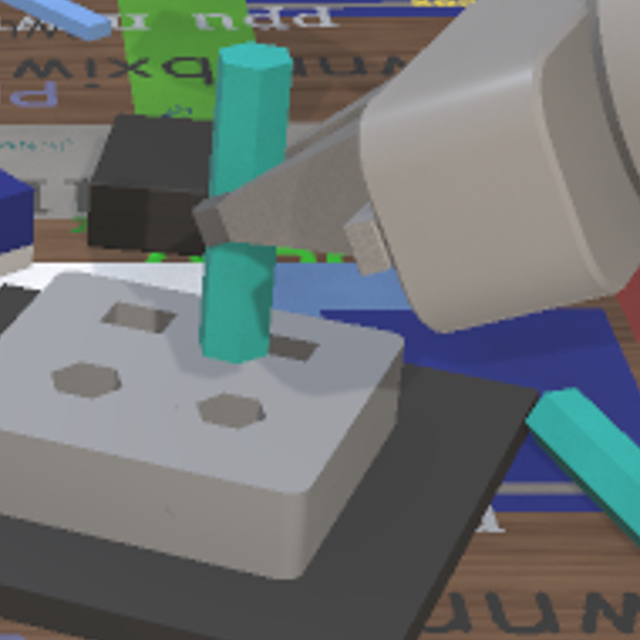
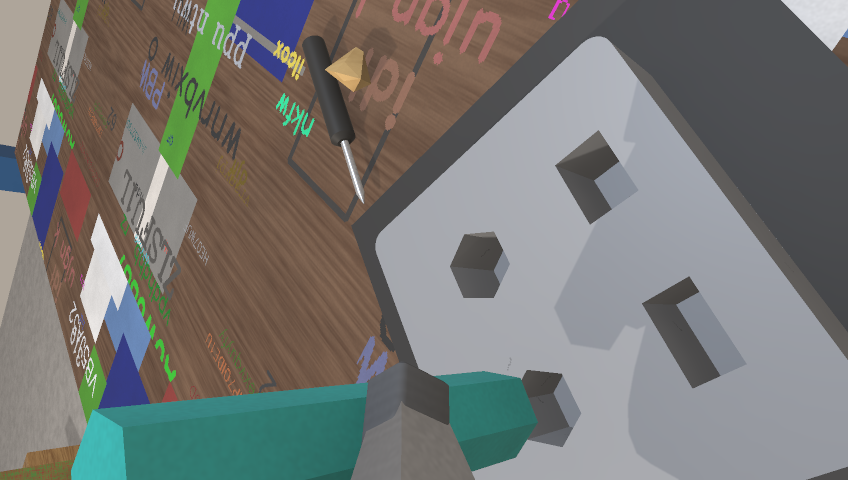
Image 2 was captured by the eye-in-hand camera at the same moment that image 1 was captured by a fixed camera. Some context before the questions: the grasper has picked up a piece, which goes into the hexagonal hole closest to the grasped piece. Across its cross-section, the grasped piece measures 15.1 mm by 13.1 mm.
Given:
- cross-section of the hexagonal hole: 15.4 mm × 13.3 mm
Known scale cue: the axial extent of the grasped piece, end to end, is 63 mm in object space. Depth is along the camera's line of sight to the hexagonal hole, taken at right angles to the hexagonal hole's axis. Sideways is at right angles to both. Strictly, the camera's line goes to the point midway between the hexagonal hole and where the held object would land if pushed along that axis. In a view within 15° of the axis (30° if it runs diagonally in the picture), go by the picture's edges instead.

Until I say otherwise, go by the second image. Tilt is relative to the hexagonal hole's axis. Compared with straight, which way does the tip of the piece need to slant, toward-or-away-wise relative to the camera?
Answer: Toward the camera
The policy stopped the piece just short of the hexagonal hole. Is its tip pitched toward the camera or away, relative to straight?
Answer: Its tip is pitched away from the camera.
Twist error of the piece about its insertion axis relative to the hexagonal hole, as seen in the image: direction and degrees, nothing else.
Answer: clockwise 3°
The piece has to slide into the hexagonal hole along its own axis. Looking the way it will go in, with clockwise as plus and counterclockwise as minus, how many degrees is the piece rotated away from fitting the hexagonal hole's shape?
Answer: +3°
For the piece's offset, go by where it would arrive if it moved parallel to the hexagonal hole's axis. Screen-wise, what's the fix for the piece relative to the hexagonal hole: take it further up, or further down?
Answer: Take it further down on the screen.
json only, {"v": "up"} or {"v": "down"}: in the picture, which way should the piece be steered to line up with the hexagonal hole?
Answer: {"v": "down"}
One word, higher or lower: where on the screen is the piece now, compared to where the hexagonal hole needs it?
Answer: higher
